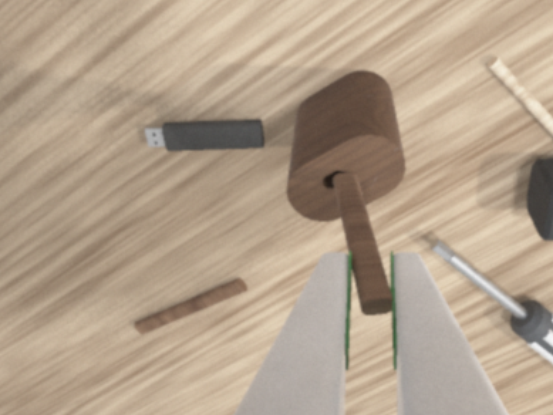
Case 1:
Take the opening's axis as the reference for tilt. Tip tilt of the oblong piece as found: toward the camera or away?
As found, the tip is tilted 4.0° away from the camera.

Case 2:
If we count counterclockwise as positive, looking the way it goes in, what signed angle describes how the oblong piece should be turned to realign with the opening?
31.3°

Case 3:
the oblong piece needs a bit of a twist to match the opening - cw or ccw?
ccw

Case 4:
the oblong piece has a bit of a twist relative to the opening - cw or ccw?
cw

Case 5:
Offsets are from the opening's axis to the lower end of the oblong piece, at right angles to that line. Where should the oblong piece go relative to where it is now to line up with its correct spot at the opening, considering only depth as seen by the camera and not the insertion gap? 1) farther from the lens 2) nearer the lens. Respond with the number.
1

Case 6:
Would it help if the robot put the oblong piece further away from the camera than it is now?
Yes

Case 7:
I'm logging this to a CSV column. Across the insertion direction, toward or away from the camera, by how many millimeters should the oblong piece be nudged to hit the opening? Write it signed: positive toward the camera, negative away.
-1

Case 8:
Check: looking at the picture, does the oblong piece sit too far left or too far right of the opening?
Too far right

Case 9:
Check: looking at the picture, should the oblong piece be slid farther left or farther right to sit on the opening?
Farther left

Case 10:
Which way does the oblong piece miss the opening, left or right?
right

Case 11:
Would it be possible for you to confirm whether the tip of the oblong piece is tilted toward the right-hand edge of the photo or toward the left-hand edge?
It is tilted toward the left-hand edge.
